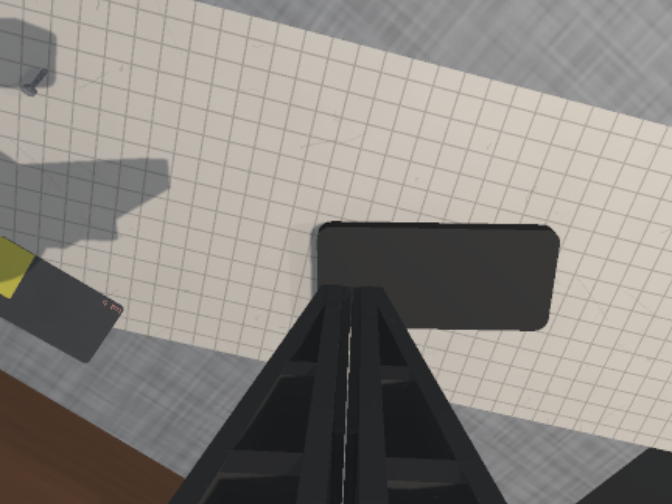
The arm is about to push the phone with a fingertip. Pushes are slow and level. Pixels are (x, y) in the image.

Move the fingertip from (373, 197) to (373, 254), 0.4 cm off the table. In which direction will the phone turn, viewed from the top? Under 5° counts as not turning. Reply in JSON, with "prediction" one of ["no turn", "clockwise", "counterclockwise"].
{"prediction": "counterclockwise"}

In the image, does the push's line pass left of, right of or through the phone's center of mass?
Left of it

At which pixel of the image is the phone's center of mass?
(434, 277)

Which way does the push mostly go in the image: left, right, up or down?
down
